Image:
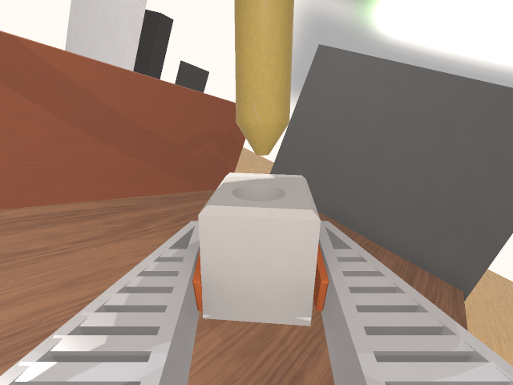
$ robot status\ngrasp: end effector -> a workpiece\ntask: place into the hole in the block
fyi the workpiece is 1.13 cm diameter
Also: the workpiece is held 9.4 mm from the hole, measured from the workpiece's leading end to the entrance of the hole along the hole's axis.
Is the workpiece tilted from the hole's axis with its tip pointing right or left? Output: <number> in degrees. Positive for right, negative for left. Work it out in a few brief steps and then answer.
Tip at [262, 154]
20 mm back along its center line: [263, 54]
If it were straight, that would be at [265, 54]
The difference has a component of 1.5 px left
At about 5.03 px/mm, that's 1.5 / 5.03 = 0.3 mm
Its back end leans asin(0.3 / 20) = 1° that way, so its tip points right
Final answer: 1
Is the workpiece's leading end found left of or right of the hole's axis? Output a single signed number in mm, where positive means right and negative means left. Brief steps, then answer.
Tip at [262, 154], hole at [258, 192]
Gap along the axis ≈ 9.4 mm
Pushed straight in, it lands at [261, 195]
Its miss has a component of 2.7 px right
Scale that way ≈ 4.29 px/mm
Offset = 2.7 / 4.29 = 0.6 mm
Final answer: 0.6
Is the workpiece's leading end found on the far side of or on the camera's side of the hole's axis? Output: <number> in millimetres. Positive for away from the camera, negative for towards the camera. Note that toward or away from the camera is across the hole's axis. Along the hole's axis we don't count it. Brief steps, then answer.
Tip at [262, 154], hole at [258, 192]
Gap along the axis ≈ 9.4 mm
Pushed straight in, it lands at [261, 195]
Its miss has a component of 2.8 px towards the camera
Scale that way ≈ 1.33 px/mm
Offset = 2.8 / 1.33 = 2.1 mm
Final answer: -2.1
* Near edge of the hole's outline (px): [258, 201]
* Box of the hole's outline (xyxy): [231, 184, 285, 201]
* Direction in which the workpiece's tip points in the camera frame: [-0.01, 0.96, 0.28]
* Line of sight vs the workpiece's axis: 81°
